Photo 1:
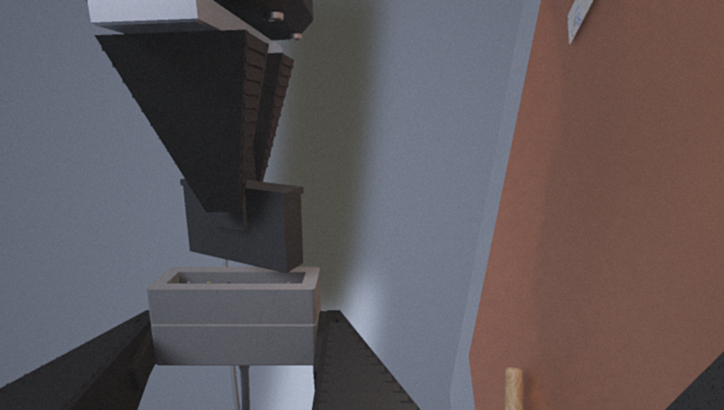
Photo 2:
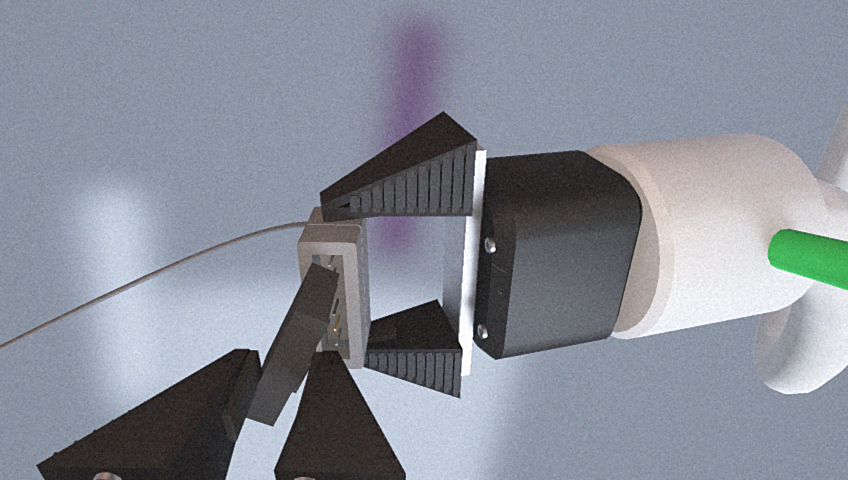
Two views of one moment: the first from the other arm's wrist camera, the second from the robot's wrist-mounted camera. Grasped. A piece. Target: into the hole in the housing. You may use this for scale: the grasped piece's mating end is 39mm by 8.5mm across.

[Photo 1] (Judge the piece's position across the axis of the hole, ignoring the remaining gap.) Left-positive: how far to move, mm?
2 mm
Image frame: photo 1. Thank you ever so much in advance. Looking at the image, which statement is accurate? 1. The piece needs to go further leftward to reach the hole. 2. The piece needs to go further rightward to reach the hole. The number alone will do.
1
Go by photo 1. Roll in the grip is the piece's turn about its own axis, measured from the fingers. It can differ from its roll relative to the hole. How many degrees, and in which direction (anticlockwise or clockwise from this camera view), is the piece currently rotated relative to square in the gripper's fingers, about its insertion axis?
27°, clockwise
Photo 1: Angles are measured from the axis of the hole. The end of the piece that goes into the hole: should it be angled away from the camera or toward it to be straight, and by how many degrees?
Toward the camera, 2°
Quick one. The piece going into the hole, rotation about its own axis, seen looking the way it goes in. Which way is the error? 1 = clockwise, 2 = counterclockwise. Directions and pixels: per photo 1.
1
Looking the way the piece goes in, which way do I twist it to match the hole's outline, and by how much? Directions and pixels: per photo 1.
Counterclockwise, 27°
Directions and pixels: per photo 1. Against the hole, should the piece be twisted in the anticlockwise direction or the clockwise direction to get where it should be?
anticlockwise
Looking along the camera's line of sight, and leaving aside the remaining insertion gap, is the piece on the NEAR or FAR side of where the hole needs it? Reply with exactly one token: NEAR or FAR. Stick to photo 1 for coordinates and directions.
FAR
